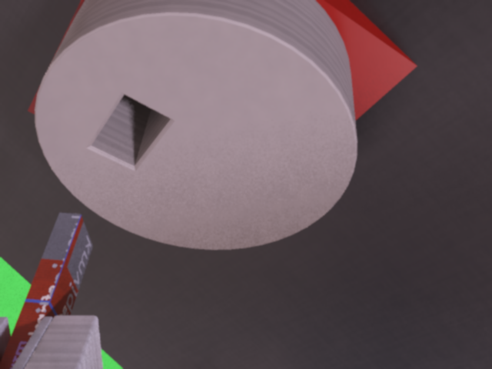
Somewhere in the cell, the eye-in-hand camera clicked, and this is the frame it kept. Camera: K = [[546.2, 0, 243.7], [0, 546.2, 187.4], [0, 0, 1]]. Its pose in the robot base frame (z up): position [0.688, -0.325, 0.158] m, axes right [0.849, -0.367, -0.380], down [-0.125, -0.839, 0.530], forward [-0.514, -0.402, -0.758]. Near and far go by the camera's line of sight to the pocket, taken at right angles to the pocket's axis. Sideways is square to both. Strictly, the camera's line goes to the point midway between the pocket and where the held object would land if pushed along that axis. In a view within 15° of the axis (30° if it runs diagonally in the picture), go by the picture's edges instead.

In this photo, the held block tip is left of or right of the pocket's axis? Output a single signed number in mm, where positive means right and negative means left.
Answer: -5.0
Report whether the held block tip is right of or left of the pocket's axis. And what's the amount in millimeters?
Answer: 5.0 mm left
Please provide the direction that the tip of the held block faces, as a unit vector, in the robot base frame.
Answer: [-0.15, 0.35, -0.93]
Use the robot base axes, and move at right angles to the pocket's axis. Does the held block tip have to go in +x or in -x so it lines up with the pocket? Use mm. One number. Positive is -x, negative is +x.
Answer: -19.2
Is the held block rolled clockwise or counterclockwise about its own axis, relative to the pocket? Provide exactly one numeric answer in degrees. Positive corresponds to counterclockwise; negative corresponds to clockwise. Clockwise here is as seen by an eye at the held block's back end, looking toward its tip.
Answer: 33.7
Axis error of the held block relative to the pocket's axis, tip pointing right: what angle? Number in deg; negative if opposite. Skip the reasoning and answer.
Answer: 0.3
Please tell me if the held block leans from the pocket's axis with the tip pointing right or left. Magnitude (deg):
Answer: 0.3° right
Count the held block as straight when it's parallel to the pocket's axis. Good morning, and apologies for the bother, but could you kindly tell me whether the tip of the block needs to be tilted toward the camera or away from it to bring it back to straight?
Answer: Away
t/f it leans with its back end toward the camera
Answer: false
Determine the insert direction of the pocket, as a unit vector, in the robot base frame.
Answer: [-0.19, 0.33, -0.93]
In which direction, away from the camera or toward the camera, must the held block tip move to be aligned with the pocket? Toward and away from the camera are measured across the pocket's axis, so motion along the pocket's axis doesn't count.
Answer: Toward
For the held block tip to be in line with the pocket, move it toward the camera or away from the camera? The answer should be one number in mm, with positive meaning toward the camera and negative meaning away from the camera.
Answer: 21.1
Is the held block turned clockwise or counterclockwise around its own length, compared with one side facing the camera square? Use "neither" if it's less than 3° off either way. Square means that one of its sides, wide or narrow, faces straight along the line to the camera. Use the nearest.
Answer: Counterclockwise
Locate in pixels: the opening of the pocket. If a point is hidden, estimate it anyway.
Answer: (129, 134)
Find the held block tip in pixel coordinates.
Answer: (77, 228)
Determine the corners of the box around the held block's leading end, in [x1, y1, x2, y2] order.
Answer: [63, 212, 90, 242]
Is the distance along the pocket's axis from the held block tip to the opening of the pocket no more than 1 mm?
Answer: No
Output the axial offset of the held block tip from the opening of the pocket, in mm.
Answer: 18.9
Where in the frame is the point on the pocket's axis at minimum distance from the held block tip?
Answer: (112, 187)
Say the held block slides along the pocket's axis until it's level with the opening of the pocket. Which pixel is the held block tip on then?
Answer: (95, 177)
